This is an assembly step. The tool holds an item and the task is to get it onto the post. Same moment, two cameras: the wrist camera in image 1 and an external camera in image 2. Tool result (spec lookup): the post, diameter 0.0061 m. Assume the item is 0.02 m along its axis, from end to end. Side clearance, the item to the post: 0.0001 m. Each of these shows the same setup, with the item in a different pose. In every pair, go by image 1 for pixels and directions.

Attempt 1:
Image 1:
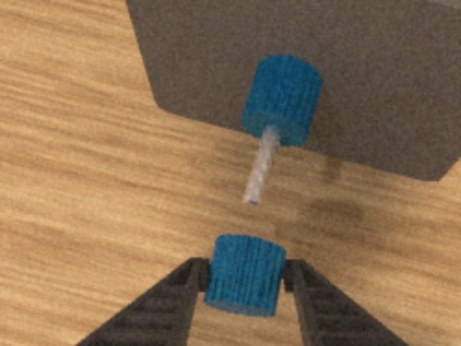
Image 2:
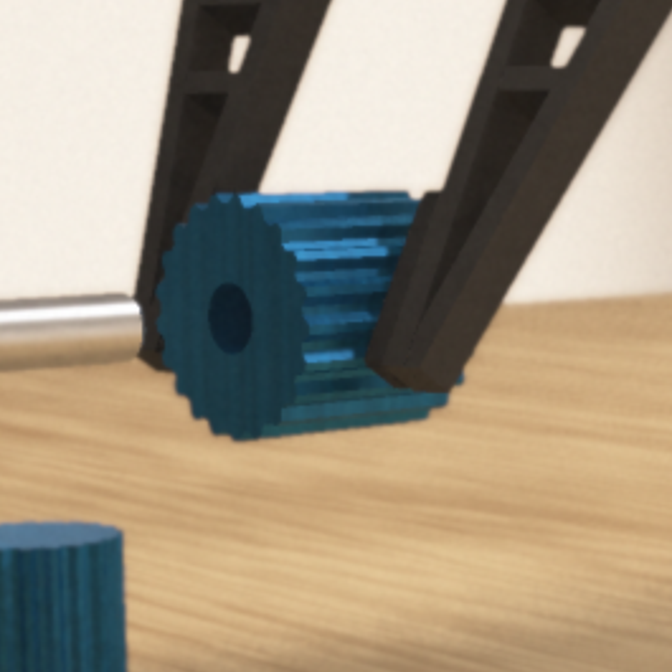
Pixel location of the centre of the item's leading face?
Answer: (251,246)

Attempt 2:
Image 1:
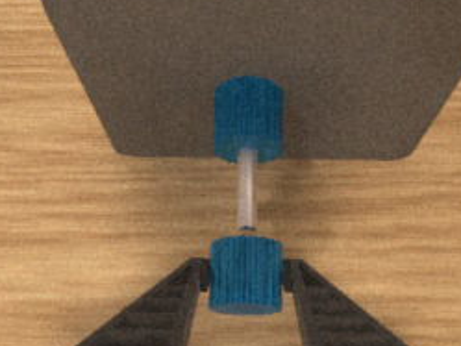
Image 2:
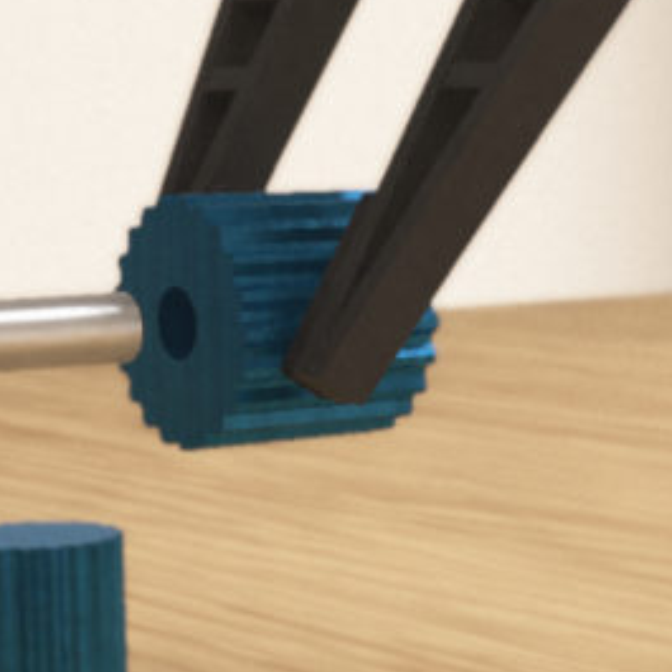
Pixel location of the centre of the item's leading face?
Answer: (246,245)

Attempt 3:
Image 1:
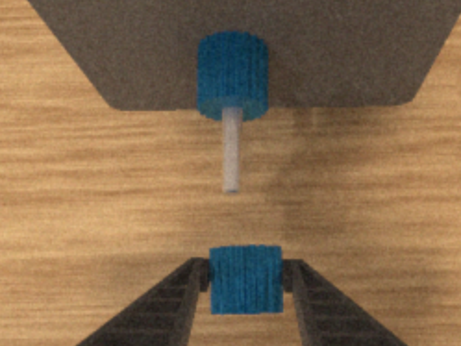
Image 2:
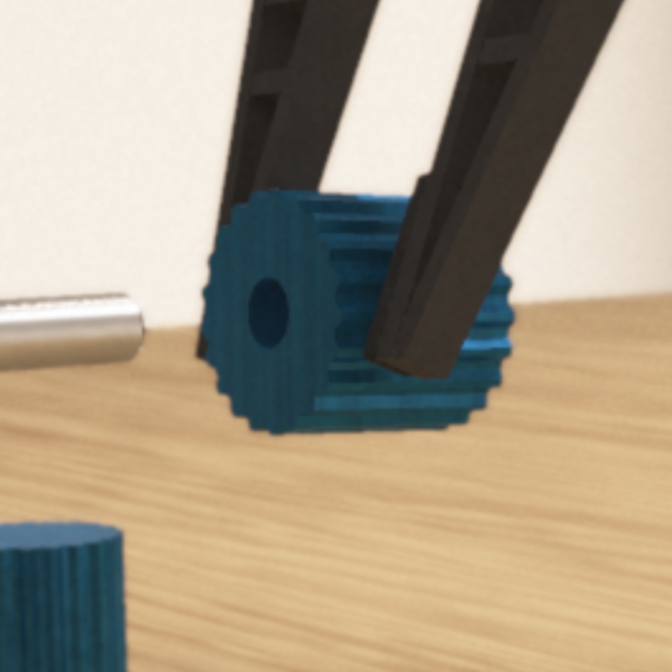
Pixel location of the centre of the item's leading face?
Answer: (245,248)

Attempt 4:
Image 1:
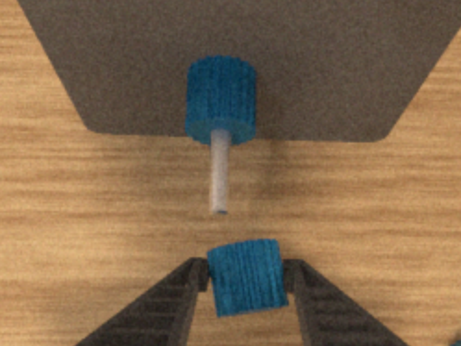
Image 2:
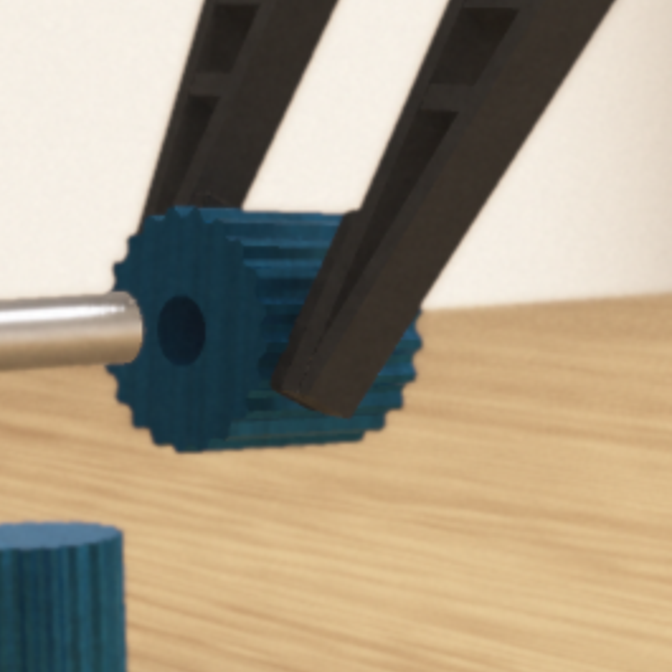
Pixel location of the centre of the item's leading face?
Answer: (242,247)
